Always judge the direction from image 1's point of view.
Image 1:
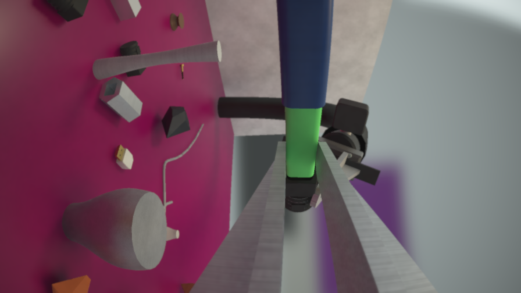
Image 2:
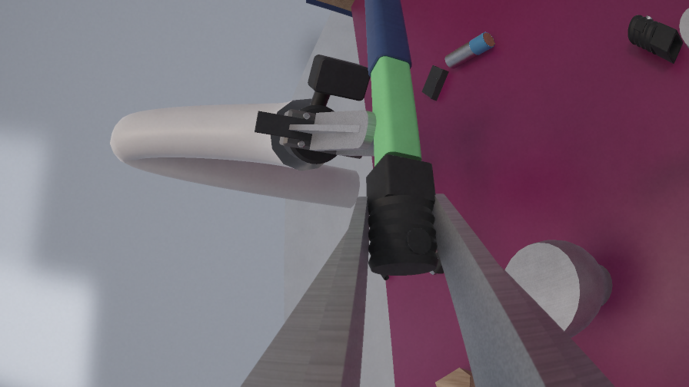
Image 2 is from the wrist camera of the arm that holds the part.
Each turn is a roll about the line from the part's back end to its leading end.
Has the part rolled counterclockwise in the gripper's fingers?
Yes
